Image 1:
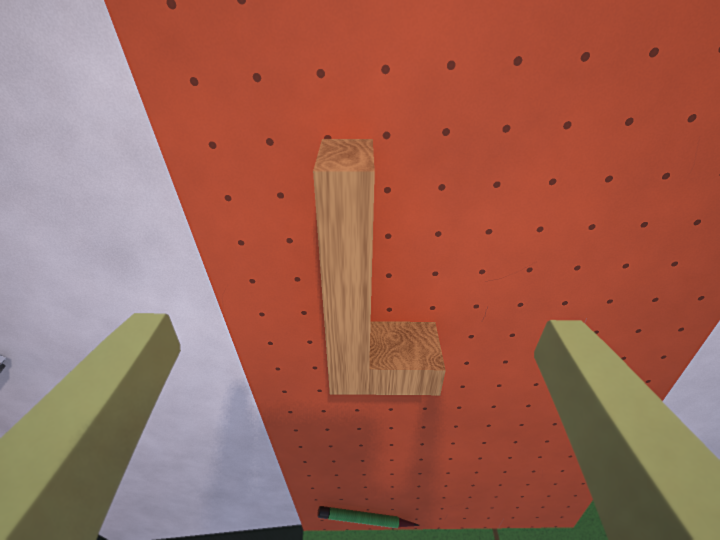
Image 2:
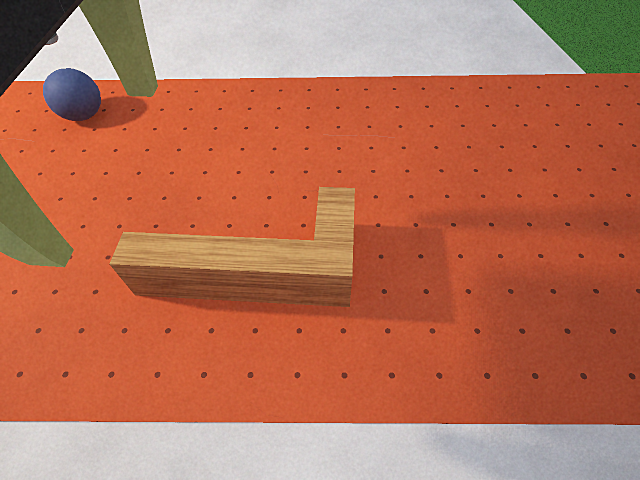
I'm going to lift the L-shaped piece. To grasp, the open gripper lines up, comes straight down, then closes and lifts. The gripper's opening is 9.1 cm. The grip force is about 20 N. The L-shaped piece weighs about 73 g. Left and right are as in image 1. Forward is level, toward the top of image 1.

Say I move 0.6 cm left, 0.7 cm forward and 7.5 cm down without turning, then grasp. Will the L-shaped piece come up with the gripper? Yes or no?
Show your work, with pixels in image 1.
Open fingertips: (231, 180) and (460, 184)
Their height above the table: 1.8 cm
Way in: clear.
The fingers overlap it by 1.7 cm from their tips.
Width at the pads: 2.0 cm
Once gripped, the pads press on it head-on.
Weight: about 73 g
Center of mass: (362, 303), 6.5 cm horizontally from the middle of where it's gripped
The pads can hold that.
Answer: Yes

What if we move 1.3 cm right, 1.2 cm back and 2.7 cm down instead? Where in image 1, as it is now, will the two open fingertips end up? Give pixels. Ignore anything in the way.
(260, 295) and (540, 300)

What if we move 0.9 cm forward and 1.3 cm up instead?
(138, 345) and (575, 353)
